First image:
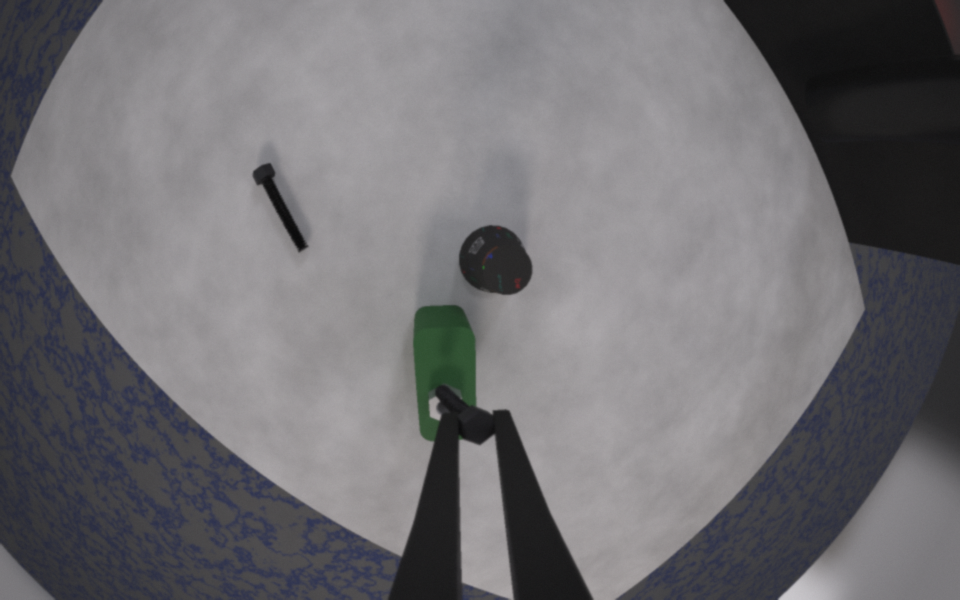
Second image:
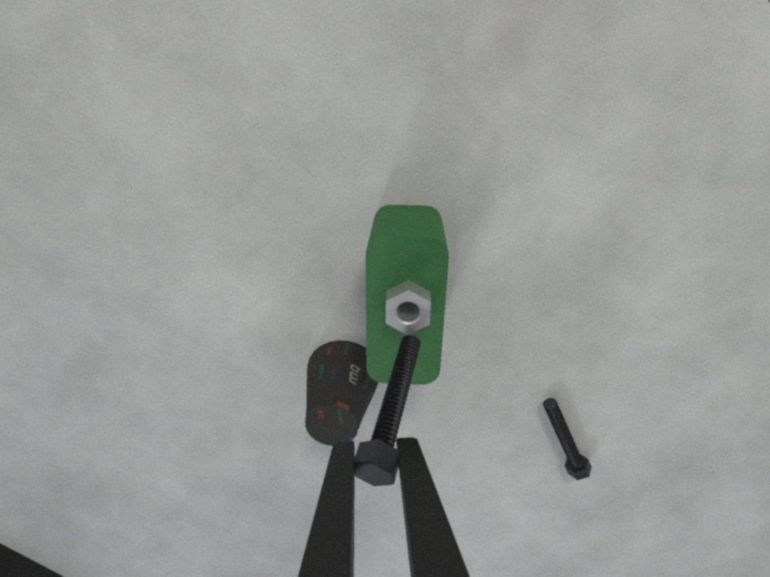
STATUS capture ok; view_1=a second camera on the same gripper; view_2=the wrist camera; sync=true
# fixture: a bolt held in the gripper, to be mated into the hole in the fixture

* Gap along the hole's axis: 0.3 cm
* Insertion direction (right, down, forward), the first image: [-0.16, -0.21, 0.97]
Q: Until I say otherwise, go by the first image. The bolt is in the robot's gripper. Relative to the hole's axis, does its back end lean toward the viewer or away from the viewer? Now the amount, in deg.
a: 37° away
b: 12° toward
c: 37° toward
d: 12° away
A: b
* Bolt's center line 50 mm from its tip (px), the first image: (473, 422)
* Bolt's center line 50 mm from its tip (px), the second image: (379, 453)
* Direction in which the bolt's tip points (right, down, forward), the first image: [-0.34, 0.02, 0.94]
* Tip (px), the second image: (411, 341)
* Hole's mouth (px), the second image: (408, 313)
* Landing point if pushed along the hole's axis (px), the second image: (411, 337)
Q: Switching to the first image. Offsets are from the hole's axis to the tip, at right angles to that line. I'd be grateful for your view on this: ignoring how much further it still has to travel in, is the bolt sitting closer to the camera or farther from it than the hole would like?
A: closer
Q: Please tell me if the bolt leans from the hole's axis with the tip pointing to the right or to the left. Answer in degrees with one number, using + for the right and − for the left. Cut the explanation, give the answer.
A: -12
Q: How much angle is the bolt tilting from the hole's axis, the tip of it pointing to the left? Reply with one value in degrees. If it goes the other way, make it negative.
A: 12
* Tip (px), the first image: (442, 392)
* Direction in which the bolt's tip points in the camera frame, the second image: [0.24, -0.61, 0.76]
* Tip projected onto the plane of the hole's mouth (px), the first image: (441, 389)
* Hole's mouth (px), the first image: (446, 407)
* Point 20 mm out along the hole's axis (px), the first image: (449, 428)
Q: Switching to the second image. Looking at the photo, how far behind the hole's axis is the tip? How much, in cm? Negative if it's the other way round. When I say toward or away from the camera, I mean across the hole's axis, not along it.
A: 1.1
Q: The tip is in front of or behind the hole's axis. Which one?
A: Behind
